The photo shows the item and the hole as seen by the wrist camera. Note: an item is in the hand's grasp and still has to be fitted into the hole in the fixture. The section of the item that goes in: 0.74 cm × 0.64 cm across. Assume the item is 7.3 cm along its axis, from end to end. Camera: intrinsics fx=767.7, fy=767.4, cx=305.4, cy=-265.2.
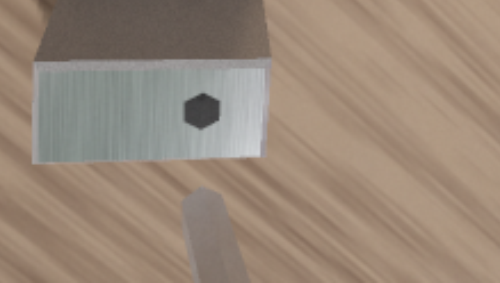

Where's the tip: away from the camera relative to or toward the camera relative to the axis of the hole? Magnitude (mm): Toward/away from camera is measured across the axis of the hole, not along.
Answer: Away, 1 mm
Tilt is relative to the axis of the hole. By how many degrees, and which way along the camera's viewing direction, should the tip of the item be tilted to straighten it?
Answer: 9° toward the camera
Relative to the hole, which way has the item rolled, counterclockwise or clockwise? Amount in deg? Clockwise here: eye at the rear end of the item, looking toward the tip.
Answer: Counterclockwise, 2°
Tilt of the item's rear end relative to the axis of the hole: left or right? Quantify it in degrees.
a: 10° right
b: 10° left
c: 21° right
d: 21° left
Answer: a
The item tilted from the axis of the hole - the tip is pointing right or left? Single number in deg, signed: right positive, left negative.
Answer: -10
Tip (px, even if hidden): [201, 207]
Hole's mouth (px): [202, 111]
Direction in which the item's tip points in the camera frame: [-0.29, 0.00, 0.96]
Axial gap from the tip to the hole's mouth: 23 mm
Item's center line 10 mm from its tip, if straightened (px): [200, 259]
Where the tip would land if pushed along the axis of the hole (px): [201, 114]
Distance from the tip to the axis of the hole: 1 mm
